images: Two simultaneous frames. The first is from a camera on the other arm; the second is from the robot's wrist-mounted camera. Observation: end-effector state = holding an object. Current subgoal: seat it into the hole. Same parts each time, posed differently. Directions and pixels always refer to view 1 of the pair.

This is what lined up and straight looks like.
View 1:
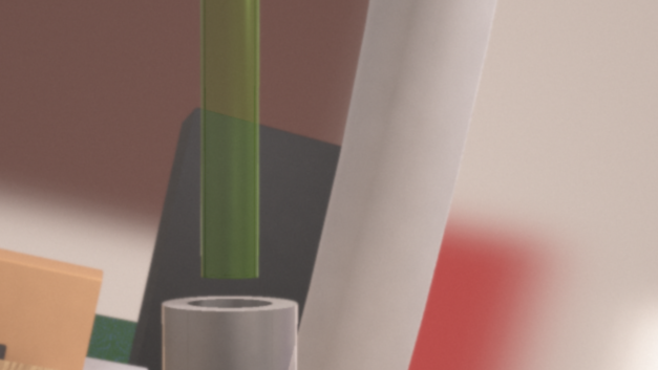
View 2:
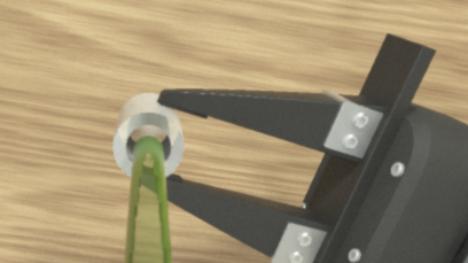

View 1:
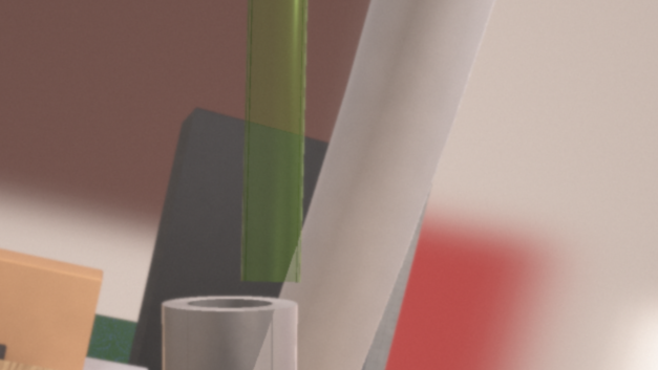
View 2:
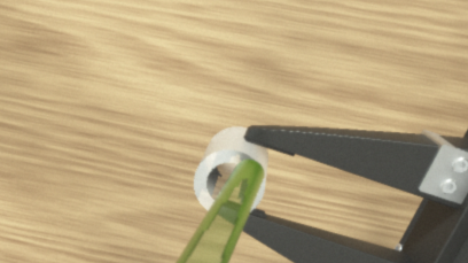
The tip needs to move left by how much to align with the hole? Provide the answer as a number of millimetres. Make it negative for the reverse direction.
+7

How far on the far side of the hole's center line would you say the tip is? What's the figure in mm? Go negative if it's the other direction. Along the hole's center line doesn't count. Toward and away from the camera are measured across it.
-4

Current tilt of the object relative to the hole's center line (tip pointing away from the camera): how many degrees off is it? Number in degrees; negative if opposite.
-4.1

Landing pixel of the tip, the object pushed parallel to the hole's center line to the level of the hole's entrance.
(270, 305)

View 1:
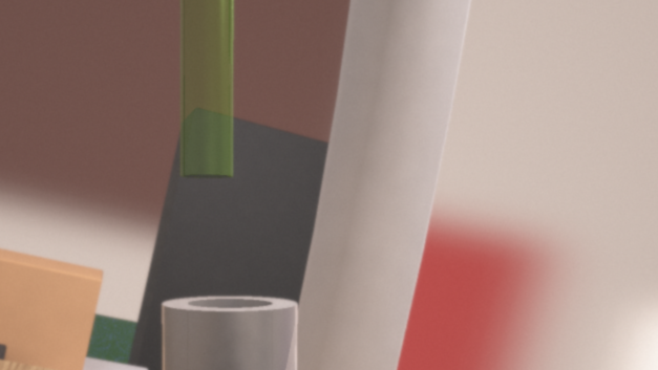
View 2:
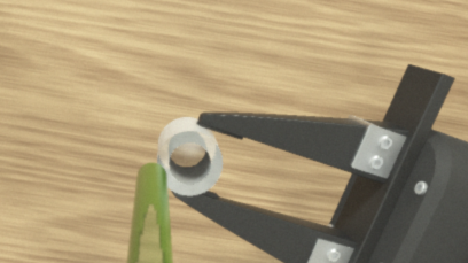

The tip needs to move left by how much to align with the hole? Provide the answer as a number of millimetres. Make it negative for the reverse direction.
-4

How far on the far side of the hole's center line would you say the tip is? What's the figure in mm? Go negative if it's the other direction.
+12

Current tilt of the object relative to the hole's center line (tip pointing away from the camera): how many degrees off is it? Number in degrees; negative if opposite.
+0.5

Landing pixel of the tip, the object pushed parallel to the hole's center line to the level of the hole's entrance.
(207, 296)

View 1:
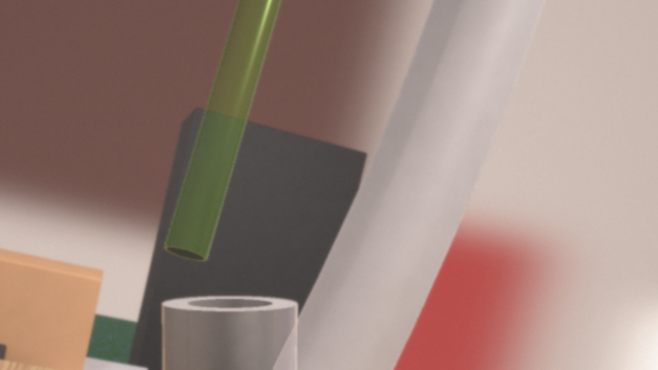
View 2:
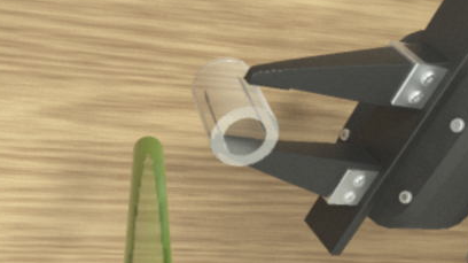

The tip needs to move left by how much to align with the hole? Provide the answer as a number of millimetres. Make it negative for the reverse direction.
-8

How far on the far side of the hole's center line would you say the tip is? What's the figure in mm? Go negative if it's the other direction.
+31

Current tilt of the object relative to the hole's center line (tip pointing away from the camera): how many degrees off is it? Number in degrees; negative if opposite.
-13.8

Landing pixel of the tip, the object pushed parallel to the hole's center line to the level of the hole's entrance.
(185, 287)

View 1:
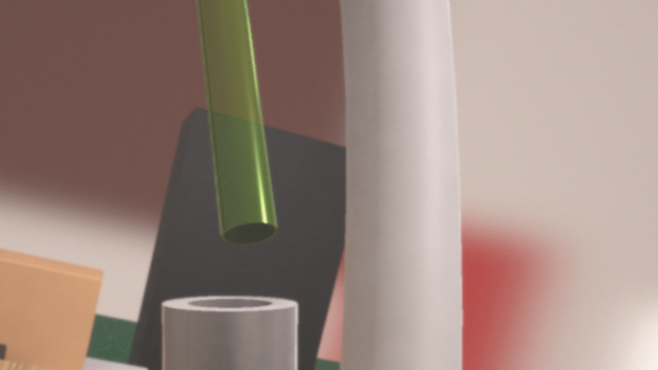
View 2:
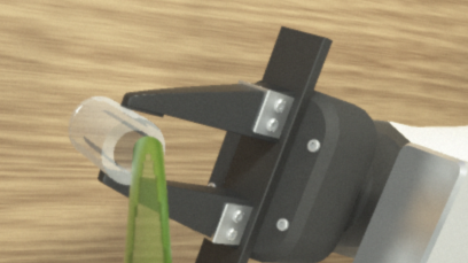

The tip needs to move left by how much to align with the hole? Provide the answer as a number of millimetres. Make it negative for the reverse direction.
+3

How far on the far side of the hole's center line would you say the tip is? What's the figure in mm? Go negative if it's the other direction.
+1

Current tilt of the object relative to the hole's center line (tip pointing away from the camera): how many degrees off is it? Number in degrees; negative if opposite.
-23.5

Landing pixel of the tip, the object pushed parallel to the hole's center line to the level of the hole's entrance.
(249, 302)

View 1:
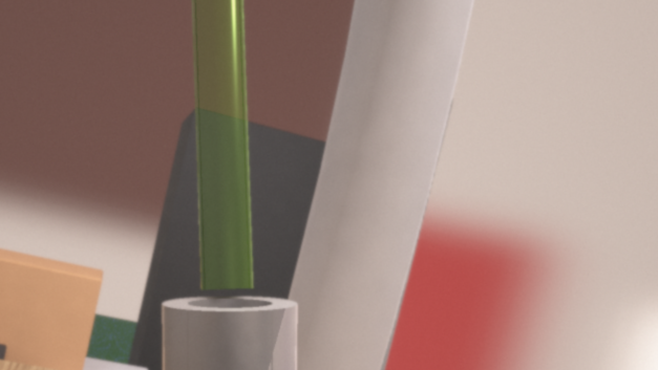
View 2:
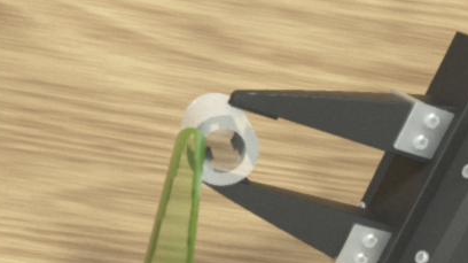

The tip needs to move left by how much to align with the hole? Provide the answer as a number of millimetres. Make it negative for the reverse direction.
0

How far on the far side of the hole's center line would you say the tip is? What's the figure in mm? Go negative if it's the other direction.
+11

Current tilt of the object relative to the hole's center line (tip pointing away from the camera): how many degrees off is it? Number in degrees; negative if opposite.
-5.4

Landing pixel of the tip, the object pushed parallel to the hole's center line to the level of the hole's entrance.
(227, 296)
